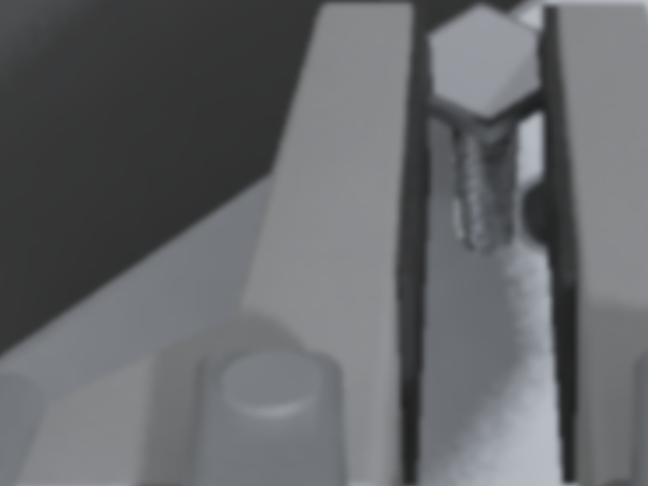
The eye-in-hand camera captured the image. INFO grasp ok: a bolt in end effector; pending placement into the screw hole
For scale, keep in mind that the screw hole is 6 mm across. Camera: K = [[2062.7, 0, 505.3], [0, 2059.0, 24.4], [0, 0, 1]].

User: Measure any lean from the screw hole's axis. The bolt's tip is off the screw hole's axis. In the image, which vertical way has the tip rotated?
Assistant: Down

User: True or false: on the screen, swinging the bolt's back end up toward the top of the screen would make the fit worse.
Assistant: True

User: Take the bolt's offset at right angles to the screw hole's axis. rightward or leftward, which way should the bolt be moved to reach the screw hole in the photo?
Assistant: rightward

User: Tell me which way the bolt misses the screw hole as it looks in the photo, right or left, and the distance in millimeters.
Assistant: Left, 5.6 millimeters

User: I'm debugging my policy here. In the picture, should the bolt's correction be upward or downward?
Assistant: Upward
